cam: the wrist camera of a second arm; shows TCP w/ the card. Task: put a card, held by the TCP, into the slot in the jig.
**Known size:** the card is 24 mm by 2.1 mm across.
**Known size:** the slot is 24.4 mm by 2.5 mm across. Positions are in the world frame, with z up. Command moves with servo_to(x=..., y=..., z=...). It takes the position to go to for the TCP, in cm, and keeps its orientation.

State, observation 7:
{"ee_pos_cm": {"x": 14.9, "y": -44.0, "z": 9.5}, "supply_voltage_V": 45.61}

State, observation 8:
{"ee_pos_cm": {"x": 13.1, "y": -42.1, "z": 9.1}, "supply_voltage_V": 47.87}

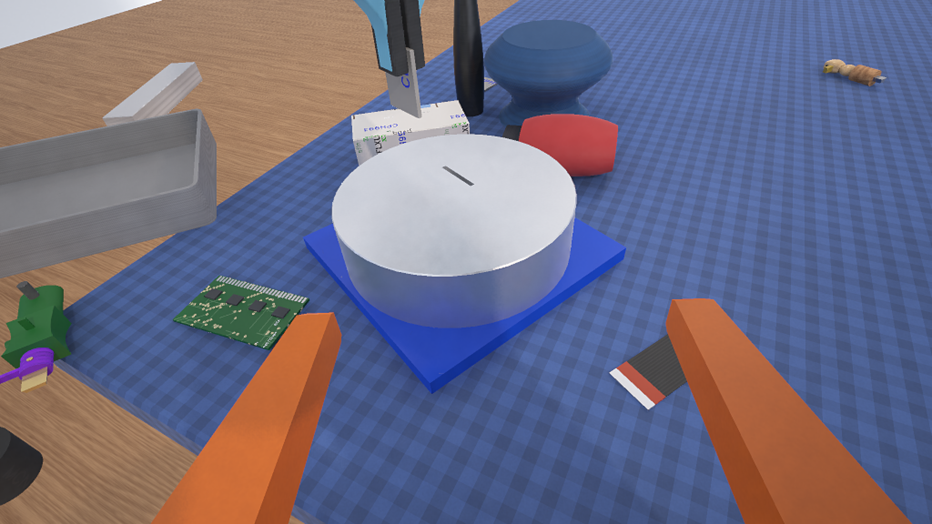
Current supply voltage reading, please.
47.87 V

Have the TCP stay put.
servo_to(x=13.1, y=-42.1, z=9.1)
